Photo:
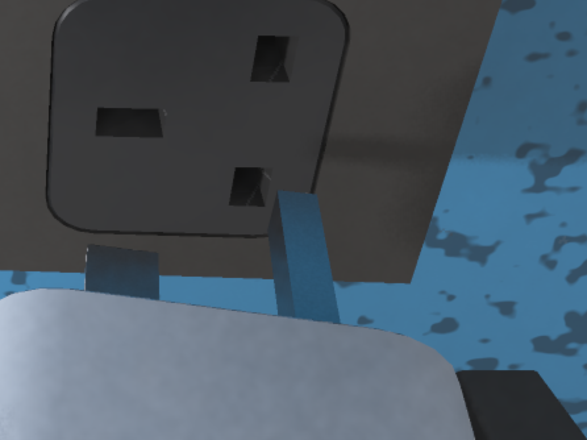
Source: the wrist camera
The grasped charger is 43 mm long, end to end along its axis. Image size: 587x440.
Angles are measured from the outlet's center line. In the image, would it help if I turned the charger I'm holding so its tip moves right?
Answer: No

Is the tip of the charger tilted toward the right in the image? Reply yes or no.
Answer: yes

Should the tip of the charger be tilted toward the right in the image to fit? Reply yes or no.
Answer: no

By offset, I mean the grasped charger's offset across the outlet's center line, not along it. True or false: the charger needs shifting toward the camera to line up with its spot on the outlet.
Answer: True

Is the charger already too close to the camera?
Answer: No

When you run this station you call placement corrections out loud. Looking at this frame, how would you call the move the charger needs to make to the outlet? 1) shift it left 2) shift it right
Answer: 2
